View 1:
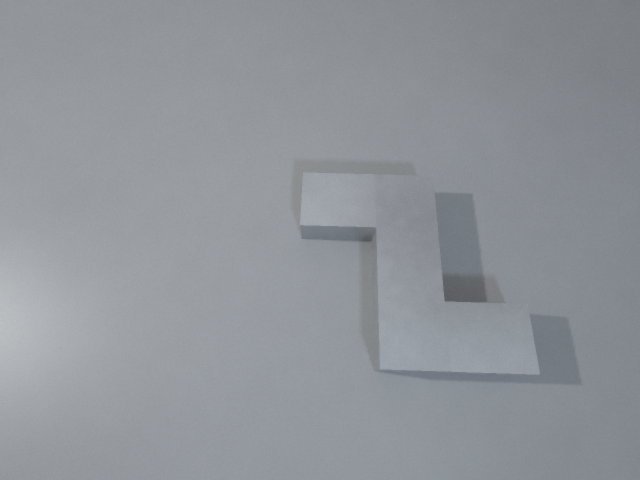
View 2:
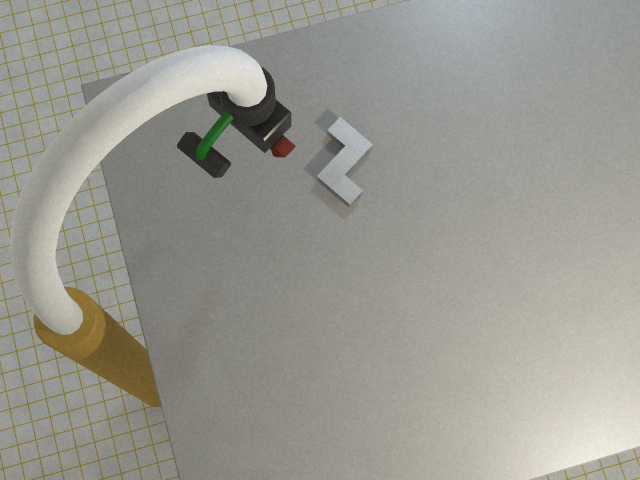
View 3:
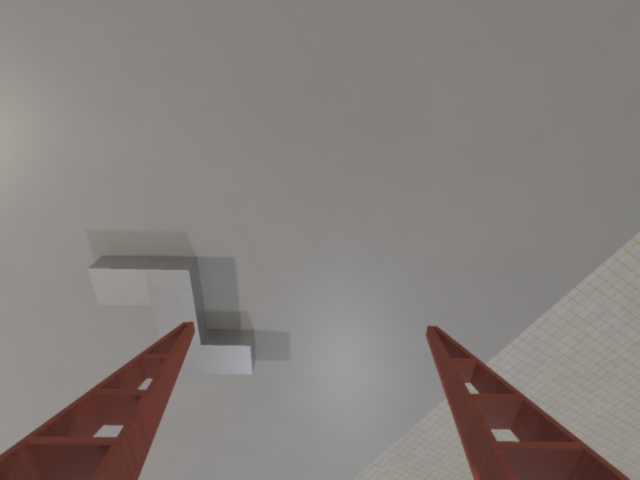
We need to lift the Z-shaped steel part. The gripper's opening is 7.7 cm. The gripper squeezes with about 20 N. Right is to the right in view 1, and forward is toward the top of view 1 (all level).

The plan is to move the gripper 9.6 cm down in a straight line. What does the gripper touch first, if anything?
Nothing
